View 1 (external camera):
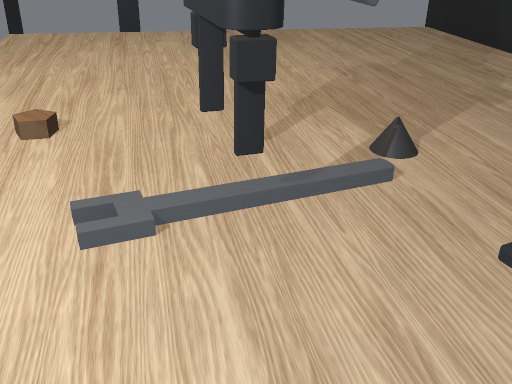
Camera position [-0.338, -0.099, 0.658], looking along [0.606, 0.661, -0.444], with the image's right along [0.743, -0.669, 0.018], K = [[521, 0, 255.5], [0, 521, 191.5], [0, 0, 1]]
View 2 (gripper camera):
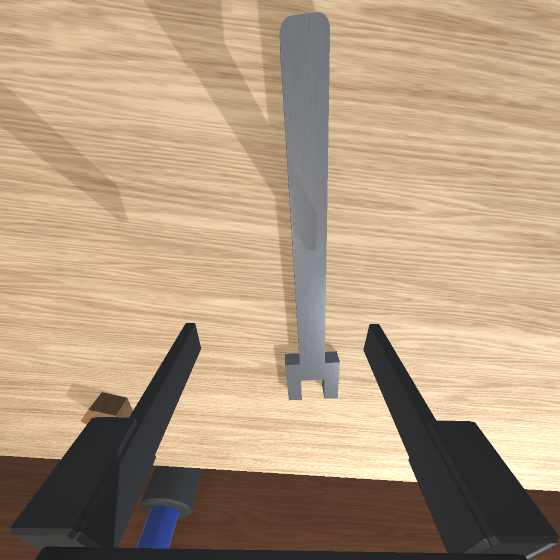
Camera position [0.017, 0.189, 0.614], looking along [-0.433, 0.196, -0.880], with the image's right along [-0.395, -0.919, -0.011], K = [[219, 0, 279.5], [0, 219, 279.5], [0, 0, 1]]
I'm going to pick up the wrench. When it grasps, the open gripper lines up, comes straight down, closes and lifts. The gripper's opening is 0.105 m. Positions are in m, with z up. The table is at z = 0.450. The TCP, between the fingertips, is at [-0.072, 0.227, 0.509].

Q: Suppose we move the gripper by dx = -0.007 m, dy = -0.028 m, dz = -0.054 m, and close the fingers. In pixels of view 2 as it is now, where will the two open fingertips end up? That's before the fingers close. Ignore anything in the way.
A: [253, 286] and [379, 287]

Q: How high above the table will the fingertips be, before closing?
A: 0.005 m

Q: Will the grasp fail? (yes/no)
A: no

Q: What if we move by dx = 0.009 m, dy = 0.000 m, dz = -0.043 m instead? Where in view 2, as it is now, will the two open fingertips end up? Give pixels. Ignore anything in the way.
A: [210, 289] and [344, 289]

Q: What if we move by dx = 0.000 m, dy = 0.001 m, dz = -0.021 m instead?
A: [207, 315] and [354, 316]

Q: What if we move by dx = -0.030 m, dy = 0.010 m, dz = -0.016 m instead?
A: [217, 352] and [354, 353]

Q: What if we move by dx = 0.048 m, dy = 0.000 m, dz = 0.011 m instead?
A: [137, 283] and [351, 284]
